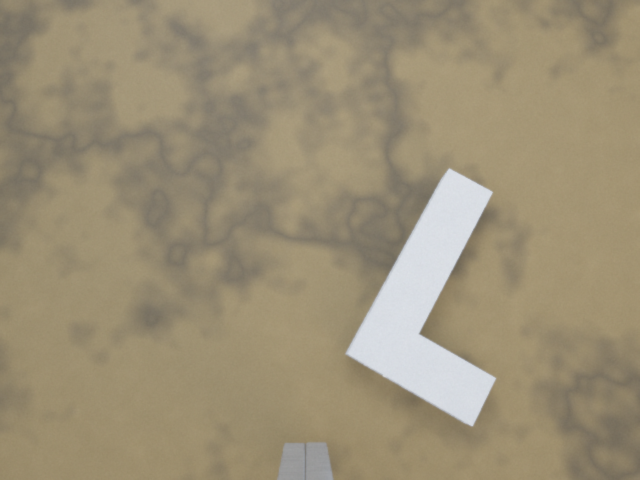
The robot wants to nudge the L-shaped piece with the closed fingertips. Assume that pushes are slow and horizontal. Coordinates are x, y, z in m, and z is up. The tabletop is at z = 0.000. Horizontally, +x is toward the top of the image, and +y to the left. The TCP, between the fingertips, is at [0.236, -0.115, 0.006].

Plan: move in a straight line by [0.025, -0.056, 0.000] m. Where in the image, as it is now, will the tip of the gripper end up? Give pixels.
[480, 378]

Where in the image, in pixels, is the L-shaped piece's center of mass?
[425, 301]

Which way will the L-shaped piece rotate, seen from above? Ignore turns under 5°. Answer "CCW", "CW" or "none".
CCW

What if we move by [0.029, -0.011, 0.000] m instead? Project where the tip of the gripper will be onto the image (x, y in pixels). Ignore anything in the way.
[341, 365]

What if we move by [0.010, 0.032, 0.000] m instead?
[202, 427]

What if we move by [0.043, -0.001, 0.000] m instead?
[309, 319]
